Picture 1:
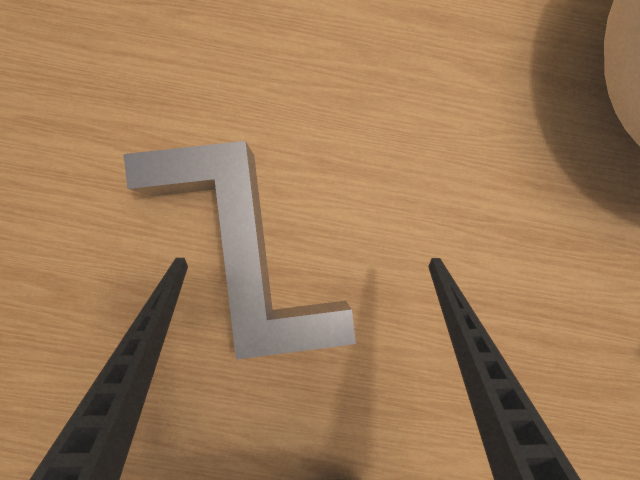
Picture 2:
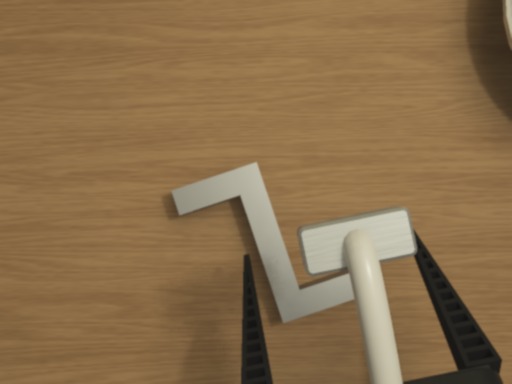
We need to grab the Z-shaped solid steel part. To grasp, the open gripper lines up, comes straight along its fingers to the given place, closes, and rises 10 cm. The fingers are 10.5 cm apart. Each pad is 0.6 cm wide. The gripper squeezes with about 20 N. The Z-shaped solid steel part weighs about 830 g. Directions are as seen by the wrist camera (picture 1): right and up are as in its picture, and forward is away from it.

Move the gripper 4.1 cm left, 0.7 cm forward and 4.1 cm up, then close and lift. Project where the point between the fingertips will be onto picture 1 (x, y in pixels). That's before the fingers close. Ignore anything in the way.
(219, 171)

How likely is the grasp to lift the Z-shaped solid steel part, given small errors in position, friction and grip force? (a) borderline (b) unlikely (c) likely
b
